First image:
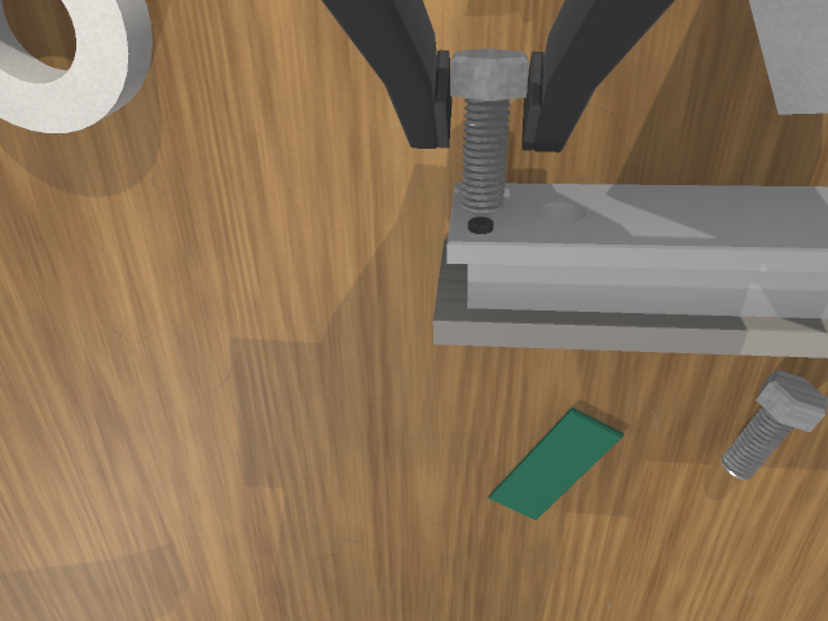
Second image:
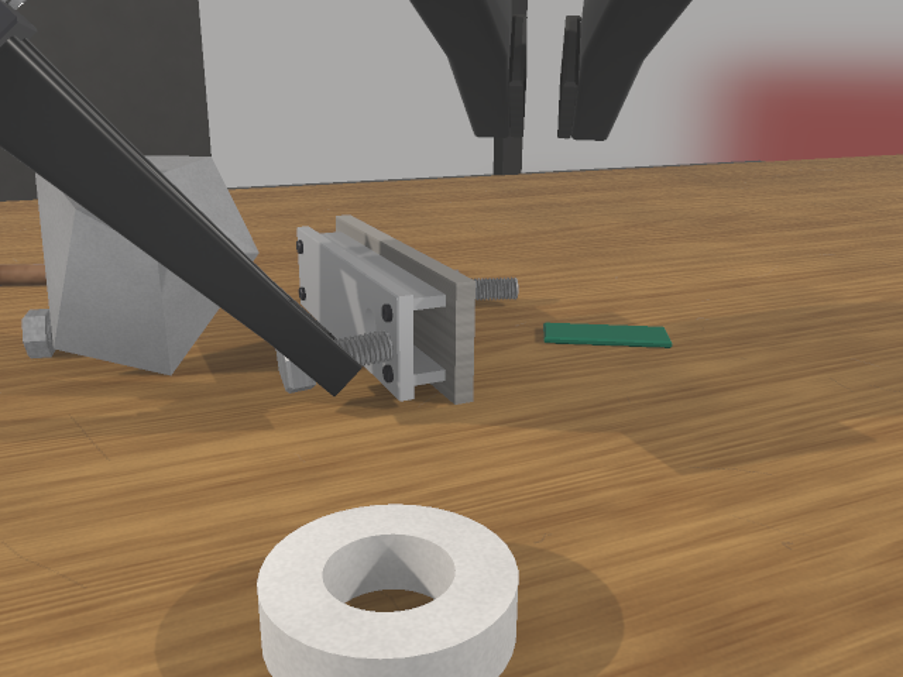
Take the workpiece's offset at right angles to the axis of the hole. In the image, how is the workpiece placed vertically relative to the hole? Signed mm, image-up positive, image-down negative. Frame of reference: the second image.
-5.7 mm

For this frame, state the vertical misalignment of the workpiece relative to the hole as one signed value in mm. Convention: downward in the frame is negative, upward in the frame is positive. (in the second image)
-5.7 mm

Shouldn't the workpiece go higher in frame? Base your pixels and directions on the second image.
Yes

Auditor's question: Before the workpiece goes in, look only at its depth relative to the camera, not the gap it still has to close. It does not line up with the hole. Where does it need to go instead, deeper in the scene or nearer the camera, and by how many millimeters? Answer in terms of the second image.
Deeper in the scene, 13.0 mm

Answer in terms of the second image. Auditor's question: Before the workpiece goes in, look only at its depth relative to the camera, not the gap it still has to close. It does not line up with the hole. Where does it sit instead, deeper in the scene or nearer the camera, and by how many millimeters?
Nearer the camera, 13.0 mm

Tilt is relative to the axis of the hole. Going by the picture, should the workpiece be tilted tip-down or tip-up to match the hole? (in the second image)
tip-down

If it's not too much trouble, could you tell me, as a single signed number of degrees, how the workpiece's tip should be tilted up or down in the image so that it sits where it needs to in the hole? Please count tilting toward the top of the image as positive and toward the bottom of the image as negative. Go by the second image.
-3°

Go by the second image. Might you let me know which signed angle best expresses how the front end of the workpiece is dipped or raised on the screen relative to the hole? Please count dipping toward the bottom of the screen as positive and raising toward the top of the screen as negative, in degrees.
-3°

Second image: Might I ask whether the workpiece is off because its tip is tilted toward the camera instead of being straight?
Yes
